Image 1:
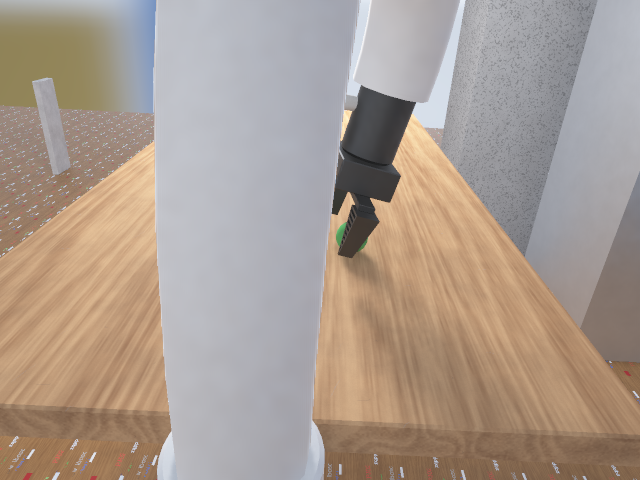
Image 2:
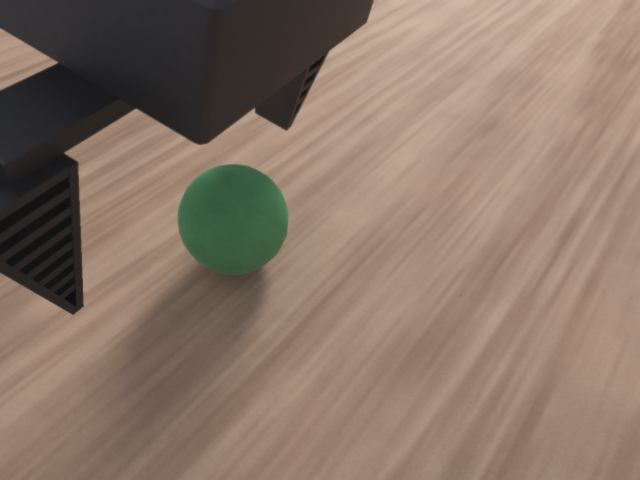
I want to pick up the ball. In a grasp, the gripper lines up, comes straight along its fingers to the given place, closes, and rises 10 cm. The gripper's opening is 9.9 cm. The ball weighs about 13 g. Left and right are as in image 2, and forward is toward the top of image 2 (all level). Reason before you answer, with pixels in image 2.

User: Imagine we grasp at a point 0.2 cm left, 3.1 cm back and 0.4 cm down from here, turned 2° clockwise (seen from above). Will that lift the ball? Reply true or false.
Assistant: Open fingertips: (5, 403) and (261, 180)
Their height above the table: 1.9 cm
Way in: clear.
The fingers overlap it by 1.6 cm from their tips.
Width at the pads: 3.3 cm
Once gripped, the pads press on it about 10° from head-on.
Weight: about 13 g
Center of mass: (234, 219)
The pads can hold that.
Answer: true
